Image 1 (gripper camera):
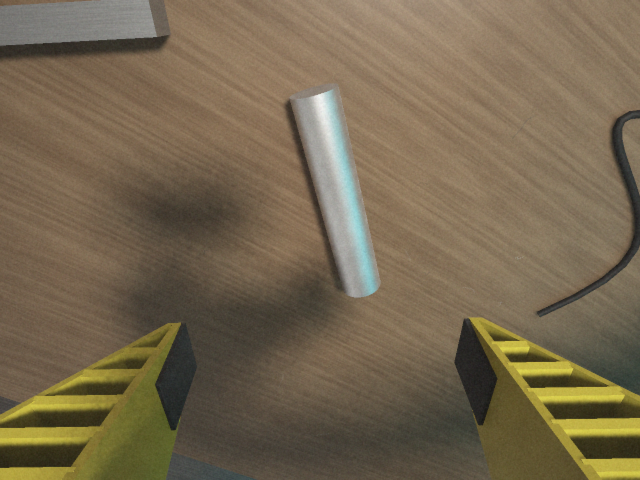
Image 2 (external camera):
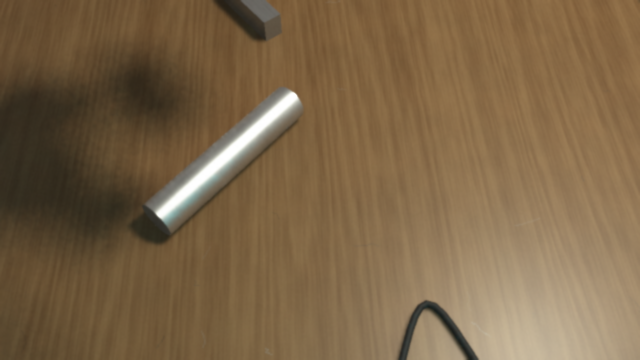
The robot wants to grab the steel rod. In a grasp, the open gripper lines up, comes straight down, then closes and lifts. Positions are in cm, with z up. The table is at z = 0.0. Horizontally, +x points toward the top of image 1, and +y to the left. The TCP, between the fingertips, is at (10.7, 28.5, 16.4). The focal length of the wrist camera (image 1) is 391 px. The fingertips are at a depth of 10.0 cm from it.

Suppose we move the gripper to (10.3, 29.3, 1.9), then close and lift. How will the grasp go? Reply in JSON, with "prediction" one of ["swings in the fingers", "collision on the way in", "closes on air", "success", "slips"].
{"prediction": "slips"}

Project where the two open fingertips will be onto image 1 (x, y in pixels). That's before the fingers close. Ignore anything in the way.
(247, 163) and (365, 160)

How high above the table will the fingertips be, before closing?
1.9 cm
